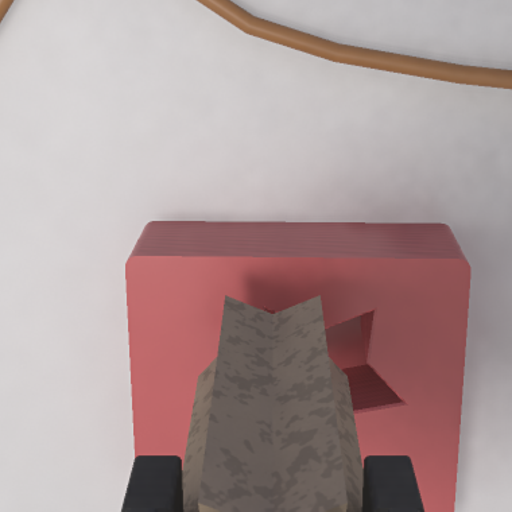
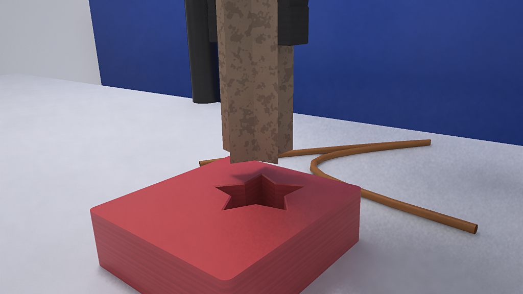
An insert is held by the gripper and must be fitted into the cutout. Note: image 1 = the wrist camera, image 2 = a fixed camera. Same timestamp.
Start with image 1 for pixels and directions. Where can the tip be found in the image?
(272, 354)

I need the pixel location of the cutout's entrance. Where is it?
(319, 377)

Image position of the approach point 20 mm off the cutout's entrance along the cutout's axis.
(321, 414)

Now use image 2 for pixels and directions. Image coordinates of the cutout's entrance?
(258, 191)

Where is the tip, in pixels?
(256, 153)

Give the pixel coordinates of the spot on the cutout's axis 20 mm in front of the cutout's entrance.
(256, 155)

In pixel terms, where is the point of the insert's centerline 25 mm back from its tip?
(255, 108)

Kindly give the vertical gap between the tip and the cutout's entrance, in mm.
15

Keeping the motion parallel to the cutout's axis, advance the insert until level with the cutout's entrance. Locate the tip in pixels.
(257, 177)

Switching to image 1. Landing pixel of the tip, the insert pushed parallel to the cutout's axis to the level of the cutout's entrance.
(274, 329)

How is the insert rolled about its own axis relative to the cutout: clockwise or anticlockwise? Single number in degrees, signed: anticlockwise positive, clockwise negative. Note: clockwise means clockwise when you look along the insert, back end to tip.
0.0

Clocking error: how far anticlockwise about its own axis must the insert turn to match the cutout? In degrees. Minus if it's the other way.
0.0

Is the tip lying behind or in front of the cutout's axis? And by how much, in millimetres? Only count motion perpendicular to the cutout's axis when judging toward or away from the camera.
15 mm in front

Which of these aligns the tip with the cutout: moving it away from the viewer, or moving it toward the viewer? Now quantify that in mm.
15 mm away

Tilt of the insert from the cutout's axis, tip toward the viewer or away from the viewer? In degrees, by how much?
0.2° toward

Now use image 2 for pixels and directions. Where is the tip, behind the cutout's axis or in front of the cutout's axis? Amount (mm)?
19 mm behind
